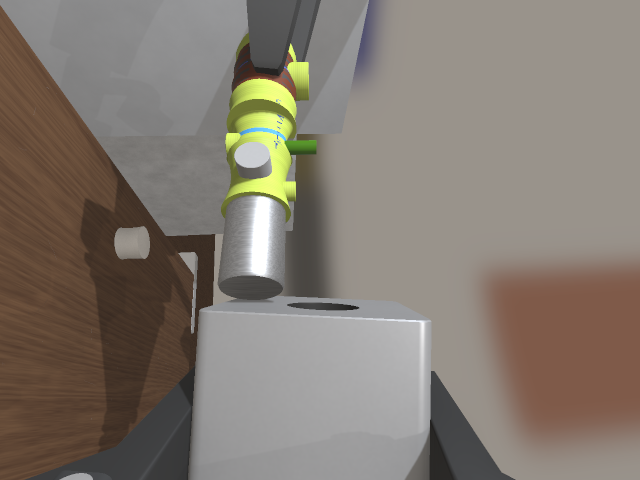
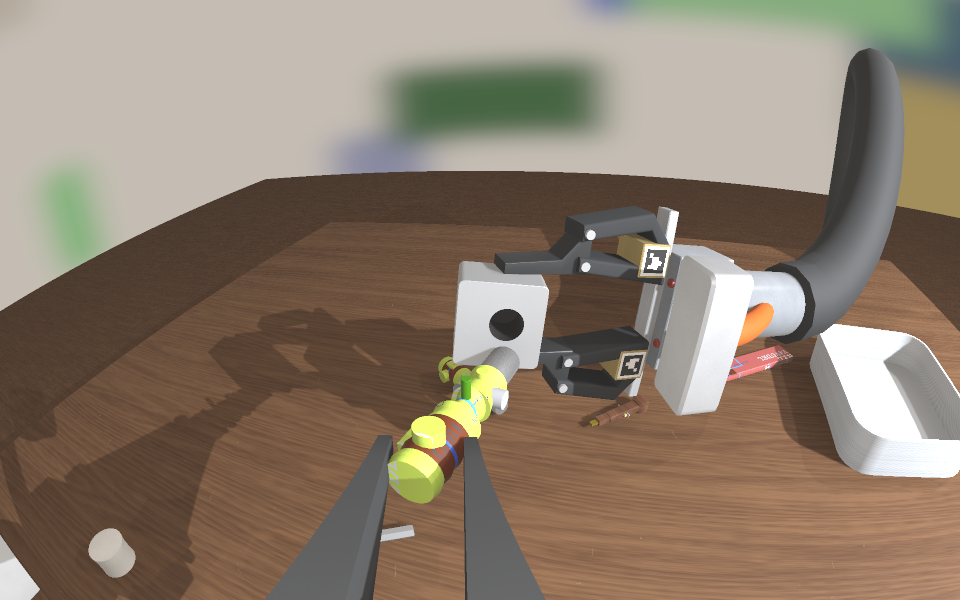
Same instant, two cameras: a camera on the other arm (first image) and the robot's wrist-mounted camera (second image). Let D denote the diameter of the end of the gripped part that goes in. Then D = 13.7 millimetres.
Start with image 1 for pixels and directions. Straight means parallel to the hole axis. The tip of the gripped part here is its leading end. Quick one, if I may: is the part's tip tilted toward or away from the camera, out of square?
Toward

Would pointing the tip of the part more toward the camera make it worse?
Yes

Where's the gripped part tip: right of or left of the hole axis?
Left

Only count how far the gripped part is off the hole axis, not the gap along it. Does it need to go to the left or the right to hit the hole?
right

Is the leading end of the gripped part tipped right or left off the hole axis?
Right

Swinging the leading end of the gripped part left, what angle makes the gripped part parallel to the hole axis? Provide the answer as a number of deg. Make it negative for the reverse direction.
+2

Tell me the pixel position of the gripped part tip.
(251, 288)

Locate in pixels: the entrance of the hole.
(323, 306)

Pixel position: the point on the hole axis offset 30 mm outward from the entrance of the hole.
(328, 164)

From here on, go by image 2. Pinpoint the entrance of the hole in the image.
(506, 325)

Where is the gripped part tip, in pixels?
(505, 359)

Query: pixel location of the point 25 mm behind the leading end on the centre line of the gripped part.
(482, 390)

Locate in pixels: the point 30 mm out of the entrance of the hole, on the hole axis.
(513, 358)

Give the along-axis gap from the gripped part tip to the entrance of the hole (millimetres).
3.0

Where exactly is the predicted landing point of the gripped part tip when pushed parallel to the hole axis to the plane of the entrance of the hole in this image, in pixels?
(504, 356)

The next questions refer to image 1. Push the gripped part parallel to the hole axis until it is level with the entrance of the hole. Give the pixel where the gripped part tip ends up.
(250, 303)
